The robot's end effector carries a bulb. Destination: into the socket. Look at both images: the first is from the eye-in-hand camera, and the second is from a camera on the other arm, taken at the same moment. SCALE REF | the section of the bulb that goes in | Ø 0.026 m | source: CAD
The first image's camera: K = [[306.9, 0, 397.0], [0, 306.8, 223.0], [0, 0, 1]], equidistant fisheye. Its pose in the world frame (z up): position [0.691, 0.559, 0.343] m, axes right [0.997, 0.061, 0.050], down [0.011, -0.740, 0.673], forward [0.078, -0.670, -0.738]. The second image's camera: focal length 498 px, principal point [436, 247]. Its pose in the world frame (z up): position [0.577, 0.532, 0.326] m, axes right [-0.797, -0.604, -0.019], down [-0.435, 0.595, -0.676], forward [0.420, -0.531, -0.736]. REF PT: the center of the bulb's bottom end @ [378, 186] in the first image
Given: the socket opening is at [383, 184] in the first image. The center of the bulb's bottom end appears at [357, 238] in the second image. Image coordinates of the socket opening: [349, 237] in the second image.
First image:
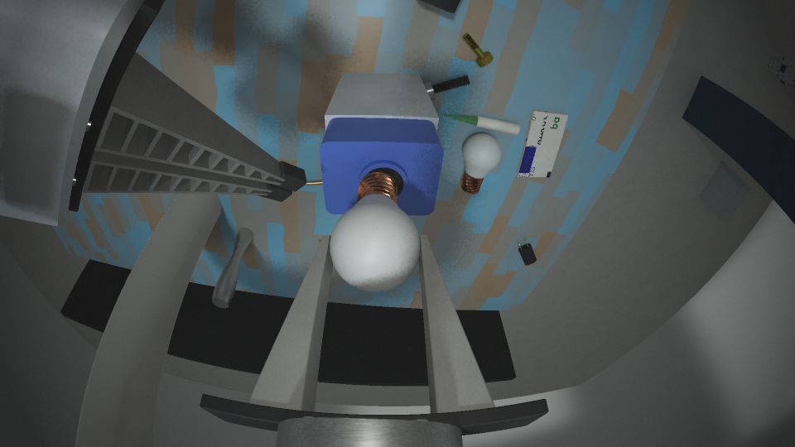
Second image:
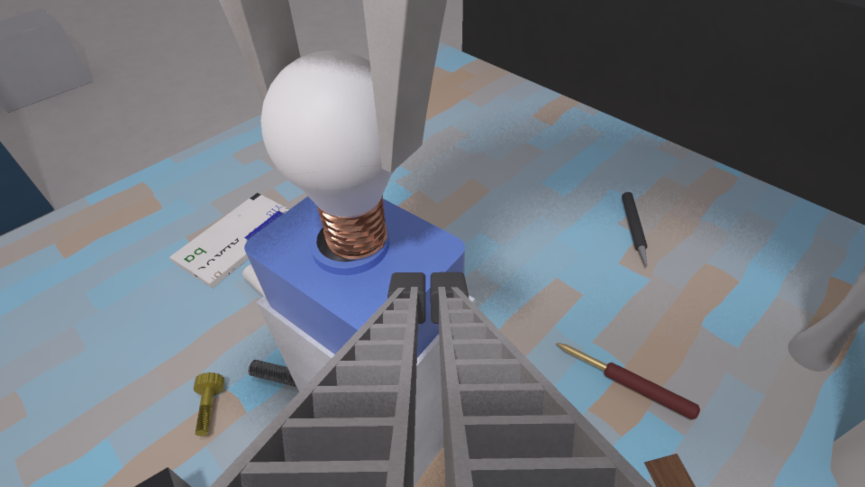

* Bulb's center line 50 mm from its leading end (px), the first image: [375, 239]
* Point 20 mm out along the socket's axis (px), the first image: [383, 203]
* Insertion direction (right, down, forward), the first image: [-0.05, -0.67, 0.74]
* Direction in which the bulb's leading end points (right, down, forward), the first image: [-0.02, -0.66, 0.75]
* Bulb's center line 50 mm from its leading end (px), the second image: [339, 141]
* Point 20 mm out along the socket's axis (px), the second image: [341, 202]
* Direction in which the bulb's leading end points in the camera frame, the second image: [0.00, 0.65, 0.76]
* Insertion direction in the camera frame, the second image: [0.02, 0.68, 0.74]
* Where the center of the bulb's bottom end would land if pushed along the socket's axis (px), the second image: [357, 238]
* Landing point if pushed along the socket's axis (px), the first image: [378, 186]

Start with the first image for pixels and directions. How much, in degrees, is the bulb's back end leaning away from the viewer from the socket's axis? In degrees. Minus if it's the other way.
-1

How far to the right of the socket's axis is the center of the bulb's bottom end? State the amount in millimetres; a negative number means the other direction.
-3.5

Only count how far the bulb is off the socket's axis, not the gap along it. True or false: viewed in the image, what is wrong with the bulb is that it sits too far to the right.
False

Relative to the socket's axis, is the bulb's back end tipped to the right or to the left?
Left

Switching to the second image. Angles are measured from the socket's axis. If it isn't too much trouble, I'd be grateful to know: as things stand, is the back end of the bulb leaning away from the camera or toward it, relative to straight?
Toward
